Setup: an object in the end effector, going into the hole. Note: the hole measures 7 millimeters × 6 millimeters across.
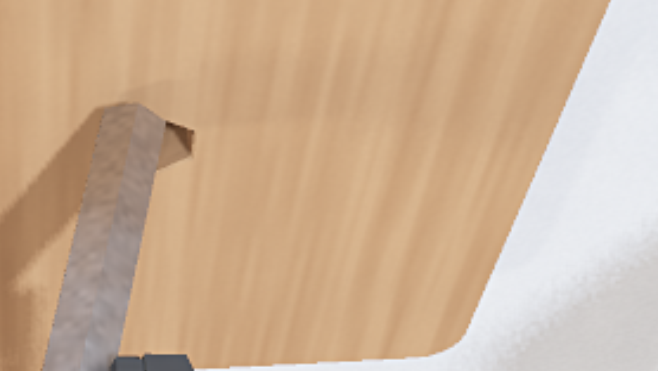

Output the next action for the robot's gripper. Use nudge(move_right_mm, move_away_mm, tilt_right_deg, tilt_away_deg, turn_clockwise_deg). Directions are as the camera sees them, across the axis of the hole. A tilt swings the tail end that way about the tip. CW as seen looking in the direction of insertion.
nudge(2.2, 6.1, 15, 2, -8)
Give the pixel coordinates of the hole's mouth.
(160, 147)
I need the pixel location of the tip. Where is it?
(132, 123)
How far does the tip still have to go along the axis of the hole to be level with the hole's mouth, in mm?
2 mm
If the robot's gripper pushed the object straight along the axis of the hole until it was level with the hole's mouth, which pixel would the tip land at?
(130, 107)
